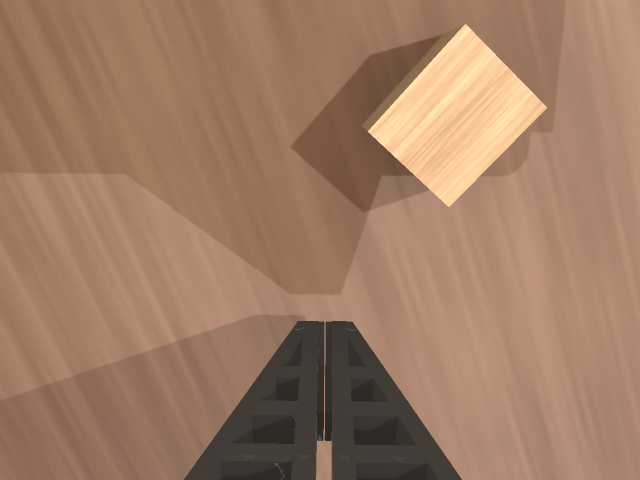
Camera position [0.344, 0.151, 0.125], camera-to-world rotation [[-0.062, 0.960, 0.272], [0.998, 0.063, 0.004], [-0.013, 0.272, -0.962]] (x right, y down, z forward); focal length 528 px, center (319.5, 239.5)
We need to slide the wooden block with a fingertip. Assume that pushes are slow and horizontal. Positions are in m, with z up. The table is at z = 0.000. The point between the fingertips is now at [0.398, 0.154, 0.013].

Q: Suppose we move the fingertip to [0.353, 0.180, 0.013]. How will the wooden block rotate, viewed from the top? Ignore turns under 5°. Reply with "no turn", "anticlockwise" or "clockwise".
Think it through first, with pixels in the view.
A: The push goes from [325, 334] to [461, 145].
In the view, it goes mostly up.
The center of mass is at [445, 117]. Projected to the push's height, it's at [449, 118].
The push's line passes right of the center of mass.
Pushing up, right of the center of mass, turns it counterclockwise.
Answer: anticlockwise
